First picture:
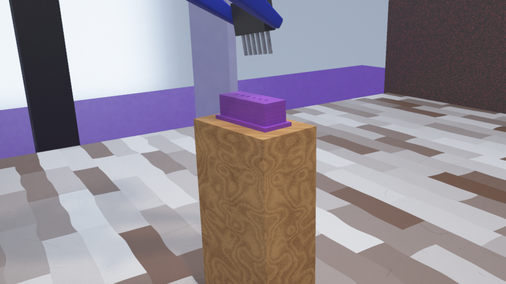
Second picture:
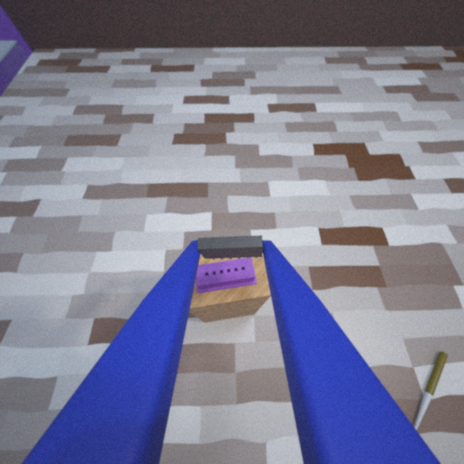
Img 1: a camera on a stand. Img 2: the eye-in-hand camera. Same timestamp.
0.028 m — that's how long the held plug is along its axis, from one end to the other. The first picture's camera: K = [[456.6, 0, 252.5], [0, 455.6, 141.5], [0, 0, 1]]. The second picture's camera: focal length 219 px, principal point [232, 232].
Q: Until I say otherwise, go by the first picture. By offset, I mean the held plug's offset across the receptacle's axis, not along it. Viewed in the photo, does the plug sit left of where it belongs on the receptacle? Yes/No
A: No
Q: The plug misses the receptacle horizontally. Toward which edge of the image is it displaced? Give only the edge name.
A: right
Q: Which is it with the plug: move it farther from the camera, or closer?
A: Move it farther from the camera, 4.9 mm.
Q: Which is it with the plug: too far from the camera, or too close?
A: Too close to the camera, 4.9 mm.
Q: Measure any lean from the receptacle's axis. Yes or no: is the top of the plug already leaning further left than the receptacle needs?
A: yes
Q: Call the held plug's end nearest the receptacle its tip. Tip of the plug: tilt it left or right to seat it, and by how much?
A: Left by 7°
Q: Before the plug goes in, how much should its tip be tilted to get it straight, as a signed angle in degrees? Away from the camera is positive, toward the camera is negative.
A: +3°
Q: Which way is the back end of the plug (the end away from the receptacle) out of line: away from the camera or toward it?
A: Away from the camera
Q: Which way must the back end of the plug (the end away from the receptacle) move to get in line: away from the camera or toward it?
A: Toward it
